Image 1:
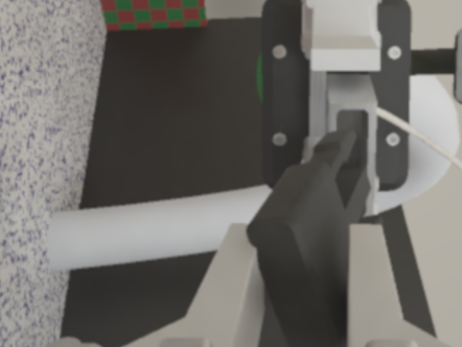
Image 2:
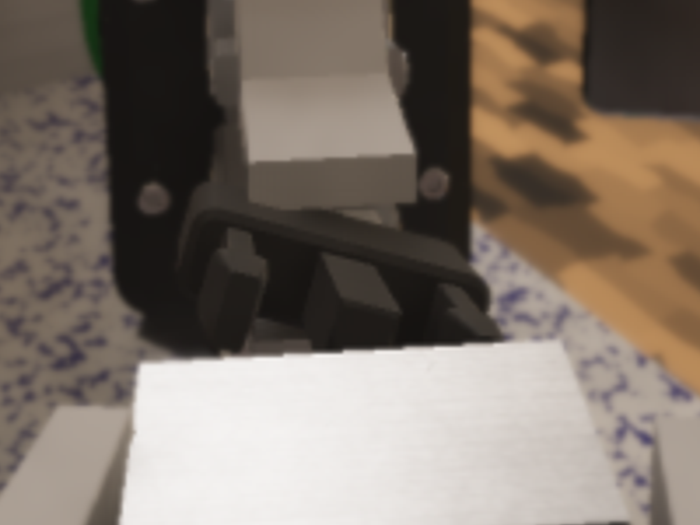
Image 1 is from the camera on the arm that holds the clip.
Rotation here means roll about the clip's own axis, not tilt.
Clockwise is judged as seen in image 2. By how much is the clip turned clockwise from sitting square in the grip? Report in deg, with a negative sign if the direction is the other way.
18

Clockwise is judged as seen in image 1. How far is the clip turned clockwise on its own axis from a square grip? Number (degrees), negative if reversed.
-18

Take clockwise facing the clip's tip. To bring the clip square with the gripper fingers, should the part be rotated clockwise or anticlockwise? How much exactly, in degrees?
18° anticlockwise
